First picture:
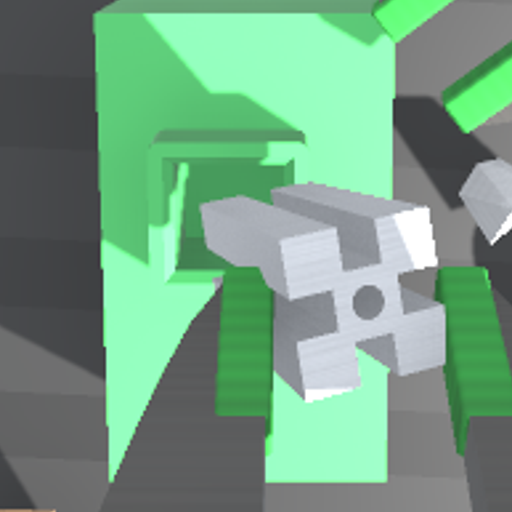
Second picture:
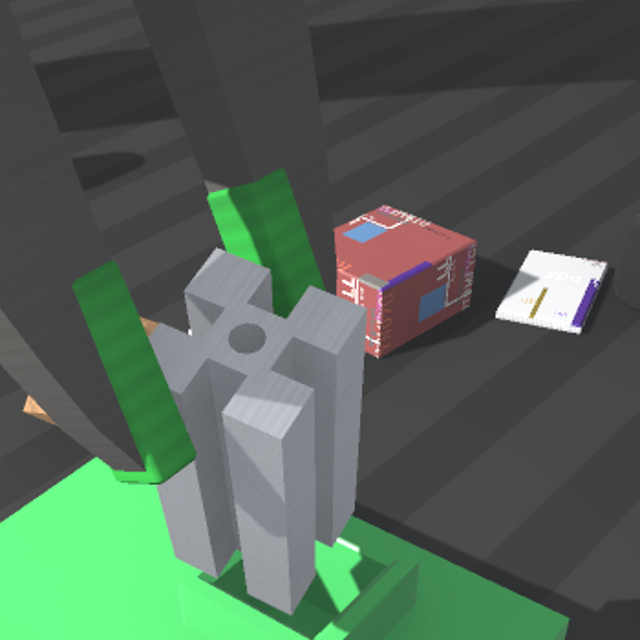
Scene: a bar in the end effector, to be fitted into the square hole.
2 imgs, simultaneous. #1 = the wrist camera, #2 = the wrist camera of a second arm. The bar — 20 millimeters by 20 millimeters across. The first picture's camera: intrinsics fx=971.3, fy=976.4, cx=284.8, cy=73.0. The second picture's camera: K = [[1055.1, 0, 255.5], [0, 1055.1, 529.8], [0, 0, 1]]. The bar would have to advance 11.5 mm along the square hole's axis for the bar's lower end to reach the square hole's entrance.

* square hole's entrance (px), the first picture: [228, 221]
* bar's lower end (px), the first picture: [265, 250]
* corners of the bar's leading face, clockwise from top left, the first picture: [199, 204], [310, 181], [329, 294], [219, 321]
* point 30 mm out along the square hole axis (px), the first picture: [217, 284]
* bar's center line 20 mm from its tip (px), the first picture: [301, 268]
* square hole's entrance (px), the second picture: [300, 566]
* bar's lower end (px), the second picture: [265, 533]
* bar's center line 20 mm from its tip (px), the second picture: [259, 464]
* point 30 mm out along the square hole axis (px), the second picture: [299, 415]
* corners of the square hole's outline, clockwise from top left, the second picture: [212, 575], [288, 510], [387, 558], [313, 631]
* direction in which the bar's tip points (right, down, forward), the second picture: [0.05, 0.47, 0.88]
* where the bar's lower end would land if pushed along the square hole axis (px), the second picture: [267, 587]
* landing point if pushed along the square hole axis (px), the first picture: [266, 228]

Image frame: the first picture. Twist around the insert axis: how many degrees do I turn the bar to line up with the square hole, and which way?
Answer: 8°, clockwise

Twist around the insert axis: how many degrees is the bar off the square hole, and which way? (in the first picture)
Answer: 8°, counterclockwise

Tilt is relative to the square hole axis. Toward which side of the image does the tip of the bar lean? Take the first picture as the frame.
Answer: Left

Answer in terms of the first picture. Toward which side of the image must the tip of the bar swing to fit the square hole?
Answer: Right

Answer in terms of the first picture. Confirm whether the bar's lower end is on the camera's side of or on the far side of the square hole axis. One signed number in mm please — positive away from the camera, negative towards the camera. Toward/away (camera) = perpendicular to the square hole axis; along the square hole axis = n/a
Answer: 0.5

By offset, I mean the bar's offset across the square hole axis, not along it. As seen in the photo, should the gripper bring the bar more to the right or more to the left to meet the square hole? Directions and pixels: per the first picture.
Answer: It should bring it more to the left.

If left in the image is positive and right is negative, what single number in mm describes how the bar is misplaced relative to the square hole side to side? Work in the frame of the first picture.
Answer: -7.1 mm

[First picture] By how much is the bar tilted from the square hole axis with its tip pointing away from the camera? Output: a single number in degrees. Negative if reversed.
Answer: 14

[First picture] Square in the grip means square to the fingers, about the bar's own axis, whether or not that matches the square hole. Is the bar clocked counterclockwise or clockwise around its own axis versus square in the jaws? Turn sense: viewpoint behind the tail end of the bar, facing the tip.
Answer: counterclockwise

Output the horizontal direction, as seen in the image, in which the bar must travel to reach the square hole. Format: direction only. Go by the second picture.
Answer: right

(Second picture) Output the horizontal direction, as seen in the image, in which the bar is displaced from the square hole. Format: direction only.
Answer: left
